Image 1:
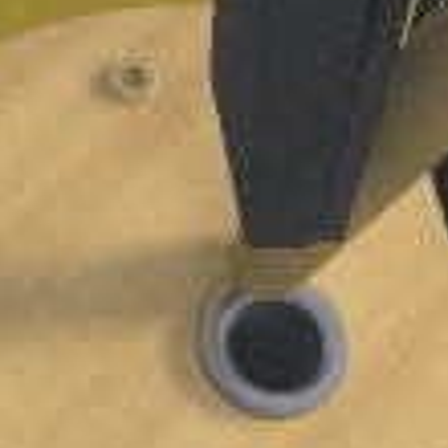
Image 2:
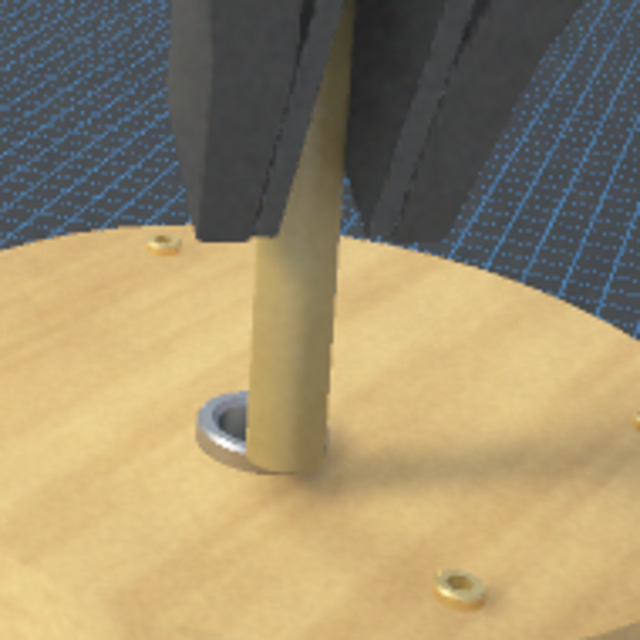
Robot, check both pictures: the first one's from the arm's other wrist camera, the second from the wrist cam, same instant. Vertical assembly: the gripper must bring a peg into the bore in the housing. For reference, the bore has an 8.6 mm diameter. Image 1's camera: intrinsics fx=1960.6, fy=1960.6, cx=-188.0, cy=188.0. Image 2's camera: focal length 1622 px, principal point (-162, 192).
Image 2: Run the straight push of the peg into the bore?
No. Tilt the peg's top 3° right and 3° towards the camera, pivoting on its tip. Shift the peg 2.5 mm left and 7.0 mm away from the camera. Then guide it straight in.
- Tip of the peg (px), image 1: (267, 260)
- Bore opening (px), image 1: (276, 341)
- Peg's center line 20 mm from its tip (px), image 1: (331, 195)
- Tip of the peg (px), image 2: (284, 455)
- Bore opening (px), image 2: (262, 420)
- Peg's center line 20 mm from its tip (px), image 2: (296, 259)
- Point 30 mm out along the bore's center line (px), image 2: (294, 138)
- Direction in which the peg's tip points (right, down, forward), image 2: [0.03, 0.95, 0.31]
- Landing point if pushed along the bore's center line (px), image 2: (284, 459)
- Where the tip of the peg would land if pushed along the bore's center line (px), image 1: (266, 261)
